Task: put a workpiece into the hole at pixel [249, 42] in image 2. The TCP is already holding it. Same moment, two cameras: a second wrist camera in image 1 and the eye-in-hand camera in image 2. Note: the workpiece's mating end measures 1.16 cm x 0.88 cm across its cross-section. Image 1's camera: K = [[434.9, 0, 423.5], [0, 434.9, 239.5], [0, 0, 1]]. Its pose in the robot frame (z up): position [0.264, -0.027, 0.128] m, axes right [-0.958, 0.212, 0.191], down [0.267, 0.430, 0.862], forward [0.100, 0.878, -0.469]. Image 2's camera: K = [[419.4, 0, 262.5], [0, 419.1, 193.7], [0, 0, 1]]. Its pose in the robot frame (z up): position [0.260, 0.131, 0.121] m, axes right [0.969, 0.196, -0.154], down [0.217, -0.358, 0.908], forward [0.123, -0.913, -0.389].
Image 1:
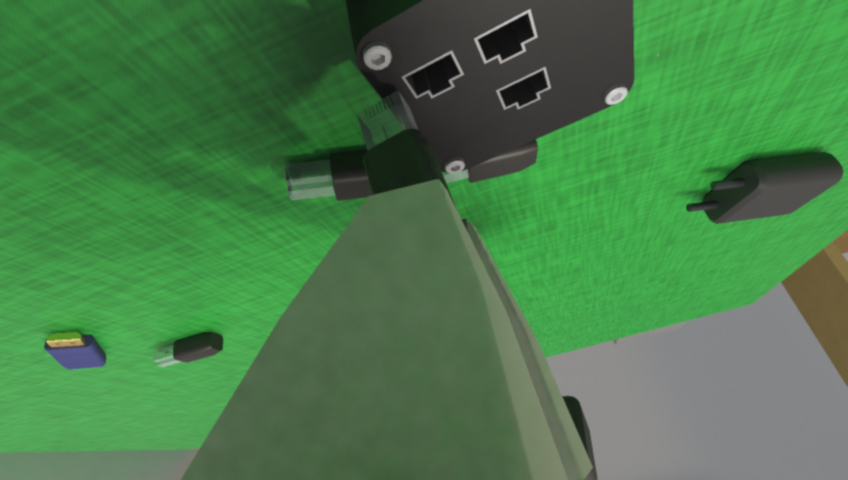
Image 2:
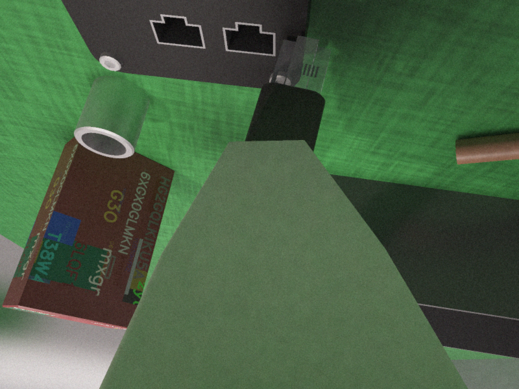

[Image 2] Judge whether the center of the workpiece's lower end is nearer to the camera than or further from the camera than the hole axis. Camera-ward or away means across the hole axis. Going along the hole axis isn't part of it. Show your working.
Image 2: leading end at (306, 53), hole at (249, 42)
Image 1: leading end at (383, 110), hole at (433, 75)
Let g be the gap along the axis, d the offset away from image 2's camera, and s the offset to the right in image 2
s ≈ 14.3 mm
In image 2 it looks -0.8 mm out along the axis: 0.74 g + 0.67 d - 0.06 s = -0.8
In image 1 it looks 3.9 mm out along the axis: 0.67 g - 0.74 d + 0.05 s = 3.9
Solving: g = 2.2 mm, d = -2.3 mm
Answer: nearer
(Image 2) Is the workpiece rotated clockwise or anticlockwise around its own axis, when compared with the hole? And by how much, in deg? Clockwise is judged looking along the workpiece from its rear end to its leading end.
clockwise, 2°
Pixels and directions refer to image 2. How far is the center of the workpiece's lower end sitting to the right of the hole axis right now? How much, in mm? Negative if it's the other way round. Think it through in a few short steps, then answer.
Leading end at (306, 53), hole at (249, 42)
Gap along the axis ≈ 2.1 mm
Pushed straight in, it lands at (307, 46)
Its miss has a component of 57.4 px to the right
Scale that way ≈ 4.01 px/mm
Offset = 57.4 / 4.01 = 14.3 mm
Answer: 14.3
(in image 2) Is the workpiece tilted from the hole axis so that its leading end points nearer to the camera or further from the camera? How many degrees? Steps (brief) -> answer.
Leading end at (306, 53)
20 mm back along its center line: (287, 120)
If it were straight, that would be at (296, 121)
The difference has a component of 0.6 px further from the camera
At about 2.47 px/mm, that's 0.6 / 2.47 = 0.2 mm
Its rear end leans asin(0.2 / 20) = 1° that way, so its leading end points nearer to the camera
Answer: nearer, 1°
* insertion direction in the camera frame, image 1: [-0.19, -0.86, 0.47]
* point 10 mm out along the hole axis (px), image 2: (242, 73)
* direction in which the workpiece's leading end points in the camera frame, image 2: [0.25, -0.89, 0.38]
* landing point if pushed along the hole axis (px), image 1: (382, 104)
